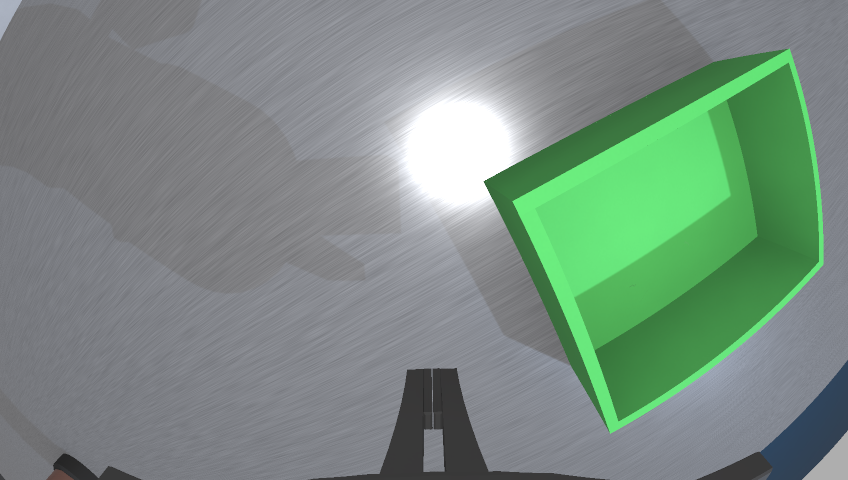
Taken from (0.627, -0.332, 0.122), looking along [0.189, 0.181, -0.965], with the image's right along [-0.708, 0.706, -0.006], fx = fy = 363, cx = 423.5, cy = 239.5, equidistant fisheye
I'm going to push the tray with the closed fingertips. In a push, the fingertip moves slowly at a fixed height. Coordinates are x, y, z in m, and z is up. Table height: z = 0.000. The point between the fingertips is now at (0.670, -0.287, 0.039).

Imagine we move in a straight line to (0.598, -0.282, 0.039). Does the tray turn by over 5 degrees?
Yes

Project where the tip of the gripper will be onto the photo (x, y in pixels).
(636, 213)

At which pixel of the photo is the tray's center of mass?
(681, 222)

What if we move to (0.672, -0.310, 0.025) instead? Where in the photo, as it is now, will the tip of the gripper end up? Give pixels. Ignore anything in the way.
(369, 308)

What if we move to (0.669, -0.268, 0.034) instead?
(476, 398)

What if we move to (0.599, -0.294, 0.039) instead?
(610, 181)
